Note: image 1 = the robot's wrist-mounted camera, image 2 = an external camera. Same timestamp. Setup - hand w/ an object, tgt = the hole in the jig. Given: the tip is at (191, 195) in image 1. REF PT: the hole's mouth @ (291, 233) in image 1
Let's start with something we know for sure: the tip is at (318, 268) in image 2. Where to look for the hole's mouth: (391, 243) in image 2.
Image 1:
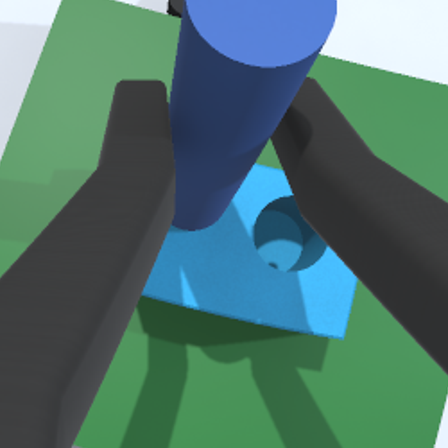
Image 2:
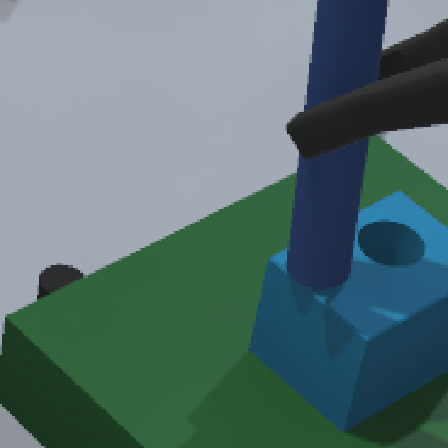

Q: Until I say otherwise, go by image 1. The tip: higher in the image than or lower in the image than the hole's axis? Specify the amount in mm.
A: Higher, 11.2 mm

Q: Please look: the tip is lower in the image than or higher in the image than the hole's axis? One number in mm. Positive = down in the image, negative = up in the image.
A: -11.2

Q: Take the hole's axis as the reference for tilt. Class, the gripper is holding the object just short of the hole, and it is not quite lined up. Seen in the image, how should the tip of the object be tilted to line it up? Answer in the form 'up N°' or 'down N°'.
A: up 5°

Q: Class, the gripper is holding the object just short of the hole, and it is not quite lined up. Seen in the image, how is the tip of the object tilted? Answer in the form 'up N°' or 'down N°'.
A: down 5°

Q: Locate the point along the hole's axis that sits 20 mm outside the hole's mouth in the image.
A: (311, 225)

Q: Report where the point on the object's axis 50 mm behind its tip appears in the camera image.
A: (214, 135)

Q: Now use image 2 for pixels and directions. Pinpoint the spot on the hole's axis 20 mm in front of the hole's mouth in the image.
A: (404, 194)

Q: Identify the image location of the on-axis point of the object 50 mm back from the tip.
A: (335, 133)

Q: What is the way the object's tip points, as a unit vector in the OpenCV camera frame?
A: [-0.05, 0.77, 0.63]

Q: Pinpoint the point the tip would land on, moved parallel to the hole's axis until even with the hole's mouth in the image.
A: (317, 273)

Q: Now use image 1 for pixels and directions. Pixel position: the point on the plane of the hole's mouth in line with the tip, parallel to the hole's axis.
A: (190, 196)
